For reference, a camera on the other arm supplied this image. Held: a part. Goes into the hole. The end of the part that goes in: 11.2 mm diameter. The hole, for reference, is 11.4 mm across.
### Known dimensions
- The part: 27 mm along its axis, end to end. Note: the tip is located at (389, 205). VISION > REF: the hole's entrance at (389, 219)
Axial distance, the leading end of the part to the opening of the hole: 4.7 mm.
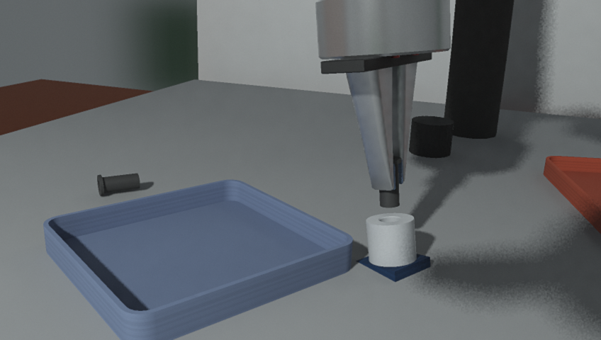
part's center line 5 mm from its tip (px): (389, 196)
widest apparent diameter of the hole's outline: 21 px
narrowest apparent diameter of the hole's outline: 5 px
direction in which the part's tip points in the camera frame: [0.07, 0.98, 0.21]
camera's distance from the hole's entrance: 32.5 cm
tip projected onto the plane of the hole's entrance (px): (390, 213)
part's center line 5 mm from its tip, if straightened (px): (389, 196)
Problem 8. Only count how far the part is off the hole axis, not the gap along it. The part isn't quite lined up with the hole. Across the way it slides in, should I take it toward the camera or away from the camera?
toward
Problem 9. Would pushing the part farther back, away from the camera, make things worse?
Yes
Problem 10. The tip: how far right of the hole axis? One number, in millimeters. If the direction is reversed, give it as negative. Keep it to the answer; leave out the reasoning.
0.5
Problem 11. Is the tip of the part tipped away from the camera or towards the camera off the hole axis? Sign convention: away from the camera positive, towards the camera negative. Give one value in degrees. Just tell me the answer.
2
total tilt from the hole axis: 3°
